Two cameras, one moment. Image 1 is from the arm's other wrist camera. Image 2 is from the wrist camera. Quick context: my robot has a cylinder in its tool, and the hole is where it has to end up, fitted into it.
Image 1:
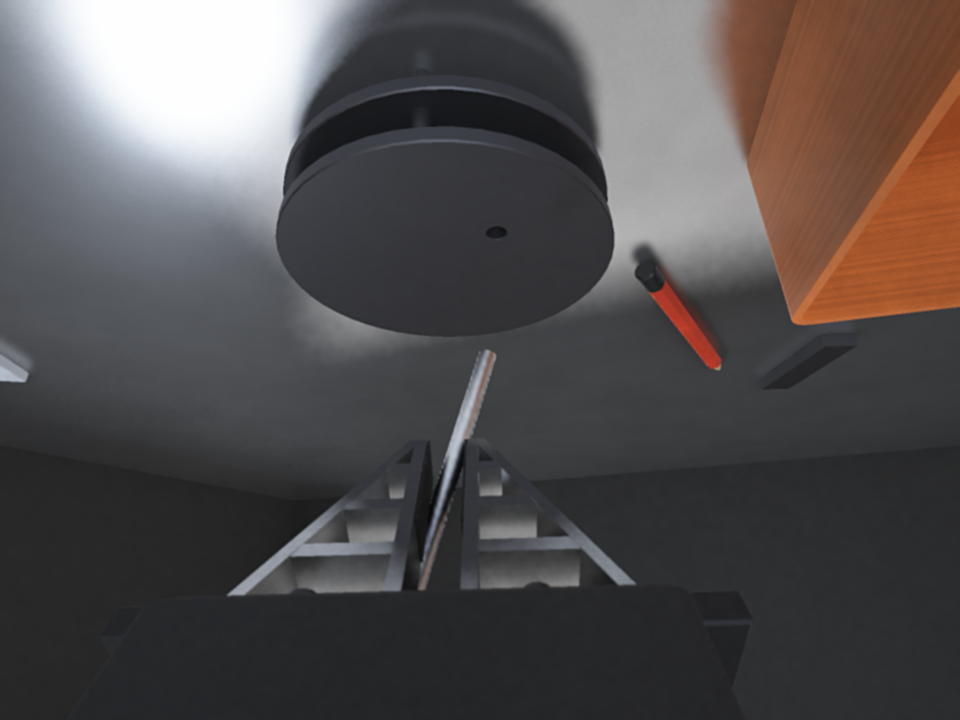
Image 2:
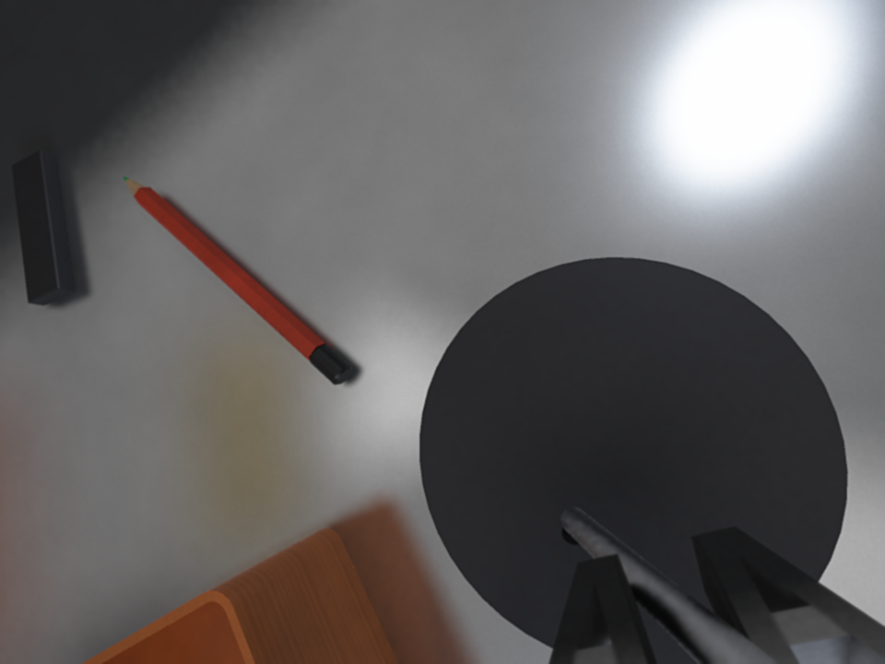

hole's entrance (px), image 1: (496, 233)
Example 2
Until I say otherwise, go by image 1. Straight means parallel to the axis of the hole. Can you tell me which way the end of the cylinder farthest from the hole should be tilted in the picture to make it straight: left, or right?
Right
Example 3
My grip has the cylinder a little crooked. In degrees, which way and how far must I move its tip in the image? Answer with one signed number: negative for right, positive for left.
17°
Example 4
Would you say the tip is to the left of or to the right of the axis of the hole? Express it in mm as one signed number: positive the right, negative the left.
-3.9
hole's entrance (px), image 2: (573, 532)
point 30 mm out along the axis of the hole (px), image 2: (573, 575)
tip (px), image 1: (487, 354)
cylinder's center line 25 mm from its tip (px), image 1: (462, 434)
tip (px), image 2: (573, 519)
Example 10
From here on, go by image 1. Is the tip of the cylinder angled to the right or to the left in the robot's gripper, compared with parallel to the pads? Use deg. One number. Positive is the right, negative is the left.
+17
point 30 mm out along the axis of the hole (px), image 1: (500, 325)
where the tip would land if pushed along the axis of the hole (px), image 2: (573, 486)
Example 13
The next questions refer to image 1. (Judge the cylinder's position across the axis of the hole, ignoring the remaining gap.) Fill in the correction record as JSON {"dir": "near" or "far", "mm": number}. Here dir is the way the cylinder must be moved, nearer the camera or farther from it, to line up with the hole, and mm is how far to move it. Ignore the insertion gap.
{"dir": "near", "mm": 10.8}
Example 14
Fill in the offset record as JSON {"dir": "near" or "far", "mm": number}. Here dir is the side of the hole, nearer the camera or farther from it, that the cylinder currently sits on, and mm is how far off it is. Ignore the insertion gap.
{"dir": "far", "mm": 10.8}
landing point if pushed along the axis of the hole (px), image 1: (484, 255)
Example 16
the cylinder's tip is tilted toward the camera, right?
no
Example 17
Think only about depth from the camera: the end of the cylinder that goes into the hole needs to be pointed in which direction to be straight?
Toward the camera
